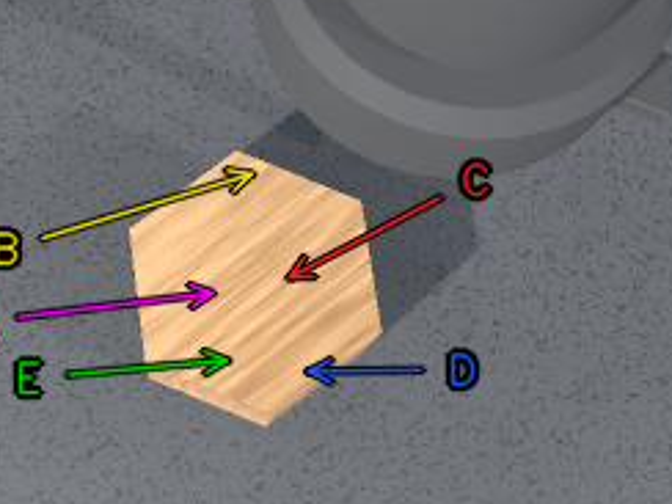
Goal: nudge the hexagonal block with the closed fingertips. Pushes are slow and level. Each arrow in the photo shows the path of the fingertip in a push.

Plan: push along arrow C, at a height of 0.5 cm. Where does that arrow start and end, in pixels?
From (440, 197) to (290, 277)

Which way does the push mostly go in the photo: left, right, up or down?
left

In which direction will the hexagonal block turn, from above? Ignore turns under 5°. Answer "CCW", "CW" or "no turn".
no turn
